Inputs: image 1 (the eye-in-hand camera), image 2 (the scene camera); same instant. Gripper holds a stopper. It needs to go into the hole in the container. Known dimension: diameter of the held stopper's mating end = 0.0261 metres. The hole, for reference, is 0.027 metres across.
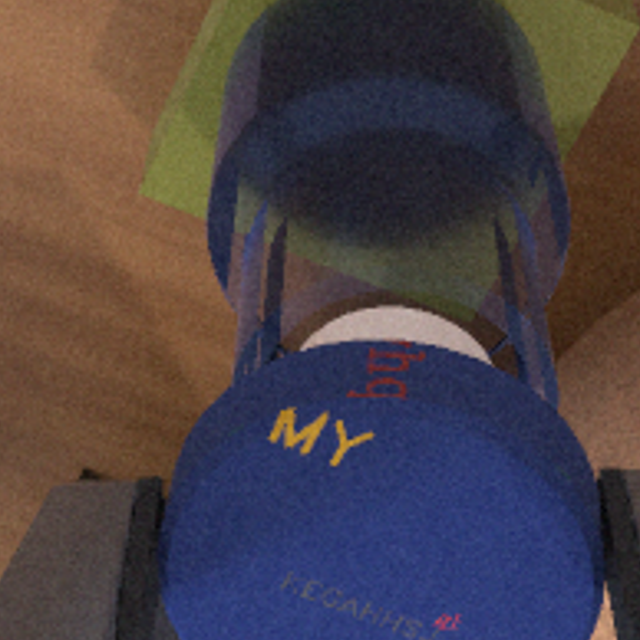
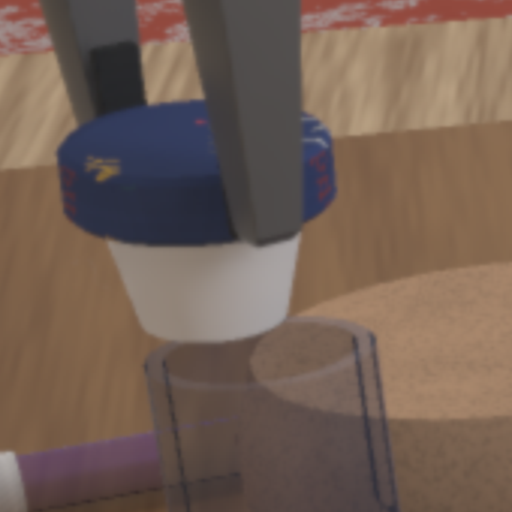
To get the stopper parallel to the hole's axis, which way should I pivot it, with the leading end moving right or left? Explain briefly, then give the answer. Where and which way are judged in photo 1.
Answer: Leading end at [393, 395]
20 mm back along its center line: [382, 536]
If it were straight, that would be at [397, 533]
The difference has a component of 15.1 px left
At about 11.94 px/mm, that's 15.1 / 11.94 = 1.3 mm
Its rear end leans asin(1.3 / 20) = 4° that way, so its leading end points right
Answer: Left
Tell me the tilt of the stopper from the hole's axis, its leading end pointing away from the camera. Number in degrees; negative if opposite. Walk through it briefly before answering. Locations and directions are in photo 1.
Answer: If it were straight, the stopper would be seen about 35° from end-on
It's seen about 36° from end-on
Its rear end leans 36 - 35 = 1° away from the camera, so its leading end points toward the camera
Answer: -1
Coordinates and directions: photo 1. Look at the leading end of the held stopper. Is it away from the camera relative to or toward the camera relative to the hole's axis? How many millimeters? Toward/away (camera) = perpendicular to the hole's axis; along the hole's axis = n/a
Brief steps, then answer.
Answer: Photo 1: leading end at [393, 395], hole at [394, 406]
Photo 2: leading end at [214, 317], hole at [260, 352]
Let g be the gap along the axis, d the offset away from photo 1's camera, and s the offset to the right in photo 1
s ≈ -0.1 mm
In photo 1 it looks -1.0 mm out along the axis: 0.58 g + 0.82 d = -1.0
In photo 2 it looks 5.6 mm out along the axis: 0.95 g + 0.12 d + 0.28 s = 5.6
Solving: g = 6.7 mm, d = -5.9 mm
Answer: Toward, 5.9 mm
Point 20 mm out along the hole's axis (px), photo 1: [399, 538]
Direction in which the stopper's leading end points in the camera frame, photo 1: [0.06, -0.47, 0.88]
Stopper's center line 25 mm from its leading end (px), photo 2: [194, 145]
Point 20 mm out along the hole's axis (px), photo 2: [239, 215]
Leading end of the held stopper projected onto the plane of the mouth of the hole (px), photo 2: [221, 362]
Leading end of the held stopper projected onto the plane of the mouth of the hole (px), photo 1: [391, 355]
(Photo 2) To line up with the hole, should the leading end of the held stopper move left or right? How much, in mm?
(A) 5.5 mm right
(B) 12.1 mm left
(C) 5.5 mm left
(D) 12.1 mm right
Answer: A
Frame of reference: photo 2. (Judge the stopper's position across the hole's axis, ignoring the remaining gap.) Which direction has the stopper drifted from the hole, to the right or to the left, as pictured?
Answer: It has drifted to the left.
